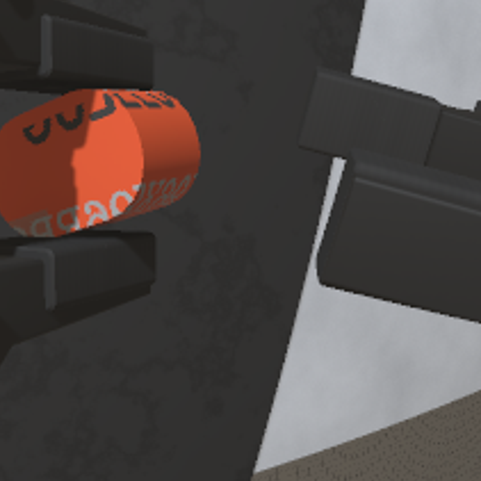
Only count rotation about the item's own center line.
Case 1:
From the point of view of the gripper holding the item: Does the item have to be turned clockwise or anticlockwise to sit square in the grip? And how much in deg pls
clockwise, 17°
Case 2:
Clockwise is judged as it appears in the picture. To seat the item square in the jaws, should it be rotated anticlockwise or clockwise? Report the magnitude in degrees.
clockwise, 17°
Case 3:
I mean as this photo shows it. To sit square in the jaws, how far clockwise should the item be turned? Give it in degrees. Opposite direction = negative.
17
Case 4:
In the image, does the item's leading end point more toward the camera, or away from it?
away
